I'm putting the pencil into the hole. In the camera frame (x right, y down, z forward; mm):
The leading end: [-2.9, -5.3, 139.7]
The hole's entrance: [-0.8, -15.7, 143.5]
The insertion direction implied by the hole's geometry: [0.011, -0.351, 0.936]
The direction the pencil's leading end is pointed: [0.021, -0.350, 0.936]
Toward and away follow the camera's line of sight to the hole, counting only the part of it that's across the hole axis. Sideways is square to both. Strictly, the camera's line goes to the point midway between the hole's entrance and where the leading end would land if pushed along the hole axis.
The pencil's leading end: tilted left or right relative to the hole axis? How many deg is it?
0.6 degrees right
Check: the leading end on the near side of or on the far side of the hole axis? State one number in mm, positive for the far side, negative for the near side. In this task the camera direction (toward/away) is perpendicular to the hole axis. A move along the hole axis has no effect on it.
8.5
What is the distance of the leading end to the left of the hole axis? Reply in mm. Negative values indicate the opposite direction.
1.3
